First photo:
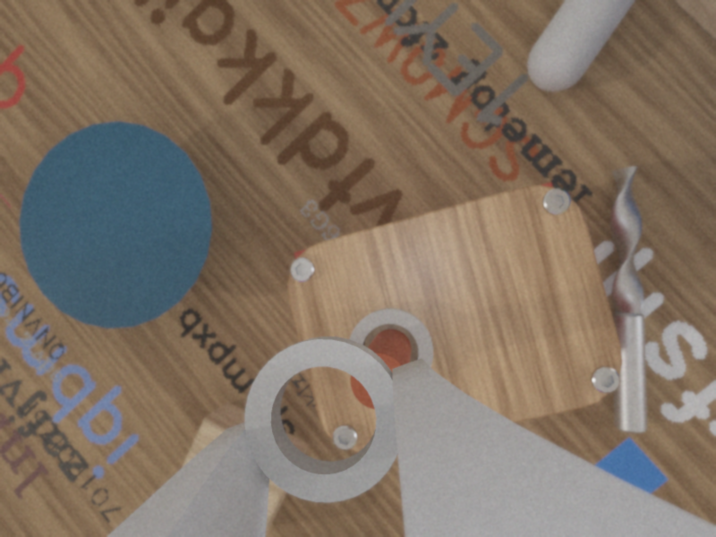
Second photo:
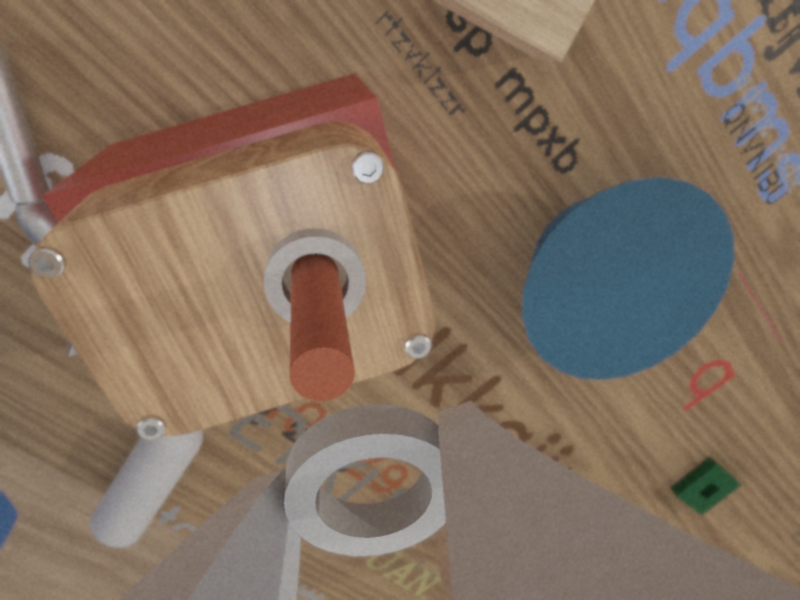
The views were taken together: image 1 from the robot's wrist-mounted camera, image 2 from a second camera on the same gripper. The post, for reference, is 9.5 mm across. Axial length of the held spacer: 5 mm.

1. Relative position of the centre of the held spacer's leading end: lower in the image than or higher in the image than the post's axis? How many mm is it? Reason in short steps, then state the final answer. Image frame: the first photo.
Leading end at [329, 410], post at [378, 381]
Gap along the axis ≈ 19.1 mm
Pushed straight on, it lands at [349, 379]
Its miss has a component of 1.3 px toward the top of the picture
Scale that way ≈ 5.92 px/mm
Offset = 1.3 / 5.92 = 0.2 mm
So: Higher, 0.2 mm
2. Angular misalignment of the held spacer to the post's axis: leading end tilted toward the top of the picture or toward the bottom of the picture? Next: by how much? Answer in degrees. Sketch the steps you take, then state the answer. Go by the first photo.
Leading end at [329, 410]
10 mm back along its center line: [315, 431]
If it were straight, that would be at [312, 436]
The difference has a component of 4.5 px toward the top of the picture
At about 8.95 px/mm, that's 4.5 / 8.95 = 0.5 mm
Its back end leans asin(0.5 / 10) = 3° that way, so its leading end points toward the bottom of the picture
So: Down, 3 deg
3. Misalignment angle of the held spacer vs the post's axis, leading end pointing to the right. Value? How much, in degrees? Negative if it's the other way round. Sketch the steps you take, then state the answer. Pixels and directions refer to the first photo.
Leading end at [329, 410]
10 mm back along its center line: [315, 431]
If it were straight, that would be at [312, 436]
The difference has a component of 3.1 px to the right
At about 8.77 px/mm, that's 3.1 / 8.77 = 0.4 mm
Its back end leans asin(0.4 / 10) = 2° that way, so its leading end points to the left
So: -2
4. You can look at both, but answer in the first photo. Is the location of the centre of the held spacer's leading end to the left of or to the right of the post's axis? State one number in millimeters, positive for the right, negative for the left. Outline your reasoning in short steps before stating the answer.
Leading end at [329, 410], post at [378, 381]
Gap along the axis ≈ 19.1 mm
Pushed straight on, it lands at [349, 379]
Its miss has a component of 28.3 px to the left
Scale that way ≈ 5.87 px/mm
Offset = 28.3 / 5.87 = 4.8 mm
So: -4.8
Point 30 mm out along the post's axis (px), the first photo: [354, 442]
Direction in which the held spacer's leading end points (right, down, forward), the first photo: [0.09, 0.05, 0.99]
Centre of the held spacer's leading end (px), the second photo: [370, 466]
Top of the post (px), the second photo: [322, 375]
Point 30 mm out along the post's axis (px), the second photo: [335, 548]
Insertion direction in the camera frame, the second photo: [-0.17, -0.46, 0.87]
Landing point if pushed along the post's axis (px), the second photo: [355, 373]
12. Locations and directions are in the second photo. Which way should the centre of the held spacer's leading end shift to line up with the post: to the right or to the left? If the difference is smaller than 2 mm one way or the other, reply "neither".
Left
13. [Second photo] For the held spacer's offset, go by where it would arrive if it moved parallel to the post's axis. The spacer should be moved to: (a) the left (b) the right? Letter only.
a
